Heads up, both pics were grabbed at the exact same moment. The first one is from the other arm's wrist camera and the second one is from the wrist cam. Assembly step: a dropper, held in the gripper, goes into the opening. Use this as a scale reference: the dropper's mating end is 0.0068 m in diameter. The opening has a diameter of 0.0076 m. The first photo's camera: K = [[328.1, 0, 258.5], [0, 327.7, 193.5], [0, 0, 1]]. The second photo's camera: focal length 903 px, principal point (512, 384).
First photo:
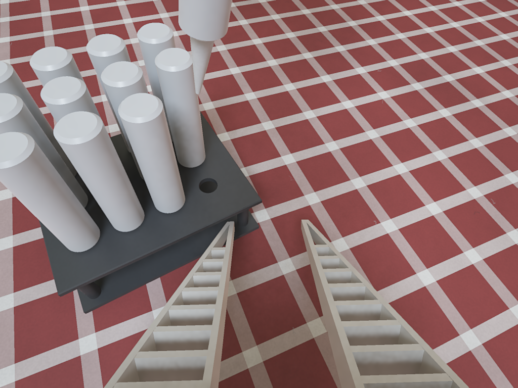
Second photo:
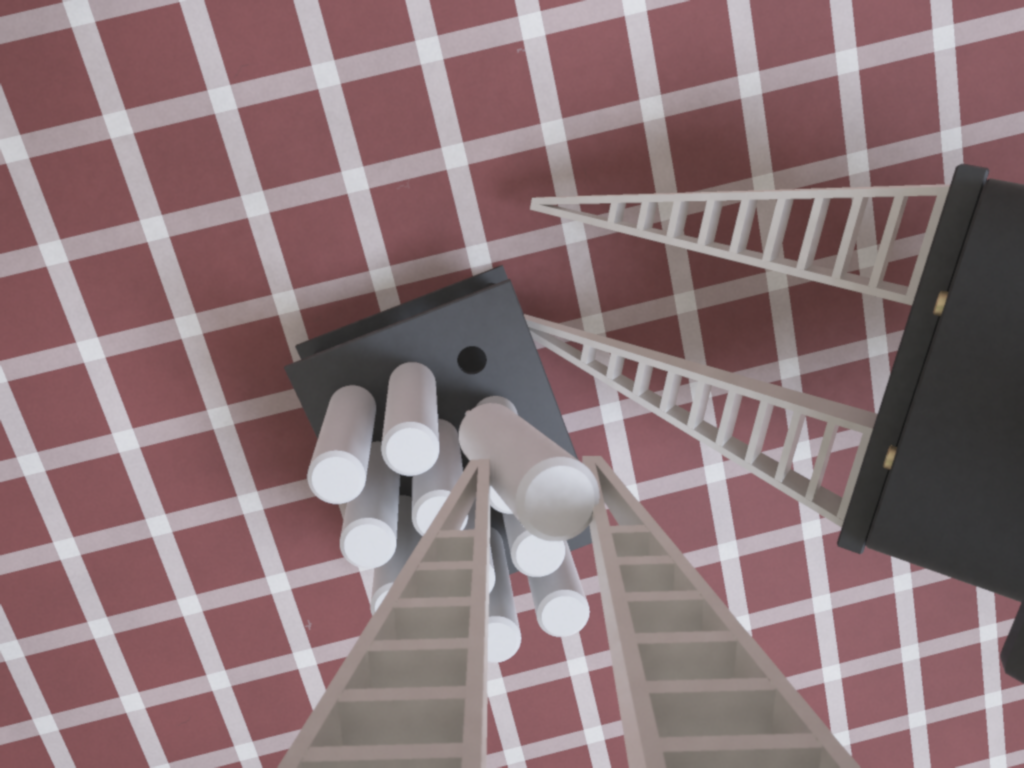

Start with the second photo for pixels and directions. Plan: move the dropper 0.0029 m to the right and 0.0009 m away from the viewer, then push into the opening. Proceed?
No. Tilt the dropper's tail end 9° to the left and 7° away from the viewer, pivoting on its tip. Then make that move, and push it straight in.
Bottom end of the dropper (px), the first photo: (197, 92)
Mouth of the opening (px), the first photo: (208, 185)
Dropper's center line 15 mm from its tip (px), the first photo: (201, 50)
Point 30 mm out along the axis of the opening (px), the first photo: (201, 132)
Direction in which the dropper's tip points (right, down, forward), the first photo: [-0.22, 0.46, 0.86]
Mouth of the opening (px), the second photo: (471, 360)
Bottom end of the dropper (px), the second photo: (468, 413)
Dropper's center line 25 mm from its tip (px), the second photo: (493, 437)
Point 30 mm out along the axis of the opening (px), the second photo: (479, 395)
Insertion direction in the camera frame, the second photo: [-0.10, -0.29, 0.95]
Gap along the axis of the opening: 0.0437 m
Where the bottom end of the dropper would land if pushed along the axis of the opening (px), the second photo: (460, 359)
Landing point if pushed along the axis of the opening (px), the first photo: (208, 179)
